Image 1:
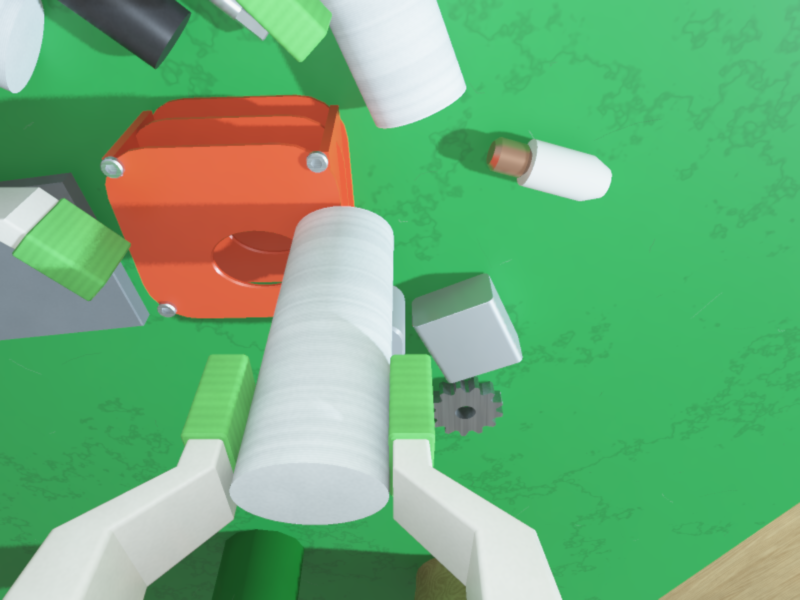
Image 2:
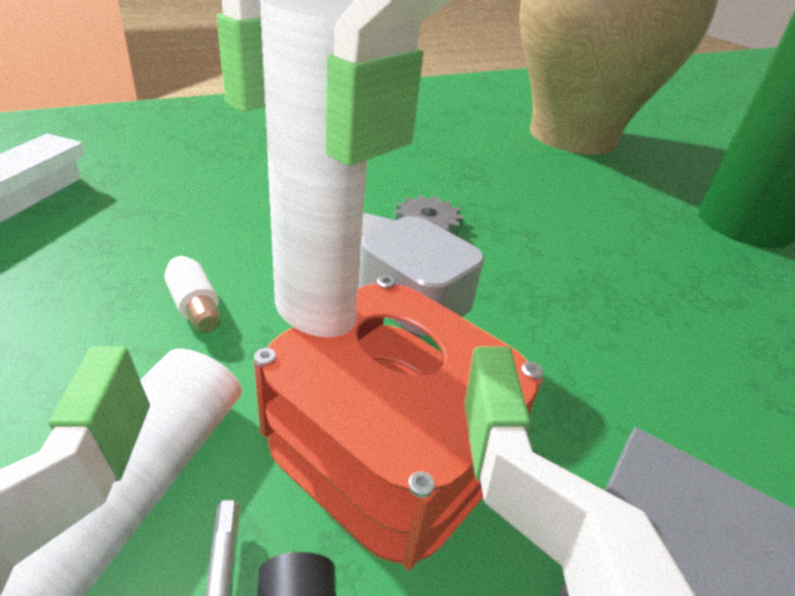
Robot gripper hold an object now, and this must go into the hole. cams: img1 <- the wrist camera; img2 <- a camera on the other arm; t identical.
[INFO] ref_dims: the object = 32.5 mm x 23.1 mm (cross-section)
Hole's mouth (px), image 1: [260, 260]
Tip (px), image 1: [344, 236]
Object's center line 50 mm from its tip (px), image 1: [329, 343]
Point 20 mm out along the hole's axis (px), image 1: [248, 298]
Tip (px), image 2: [315, 308]
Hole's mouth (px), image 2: [400, 342]
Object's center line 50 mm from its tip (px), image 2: [316, 175]
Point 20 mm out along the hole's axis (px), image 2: [407, 295]
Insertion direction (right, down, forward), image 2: [-0.08, 0.78, 0.62]
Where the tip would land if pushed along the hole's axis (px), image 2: [315, 313]
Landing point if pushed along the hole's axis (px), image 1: [344, 233]
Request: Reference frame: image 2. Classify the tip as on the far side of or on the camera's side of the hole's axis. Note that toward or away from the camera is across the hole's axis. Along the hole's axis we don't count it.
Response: Far side
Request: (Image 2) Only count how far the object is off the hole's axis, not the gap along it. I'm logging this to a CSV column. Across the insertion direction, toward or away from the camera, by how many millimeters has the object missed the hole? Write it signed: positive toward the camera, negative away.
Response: -11.8
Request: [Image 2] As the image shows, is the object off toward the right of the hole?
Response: No
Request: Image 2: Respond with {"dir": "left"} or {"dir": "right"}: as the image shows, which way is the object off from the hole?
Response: {"dir": "left"}
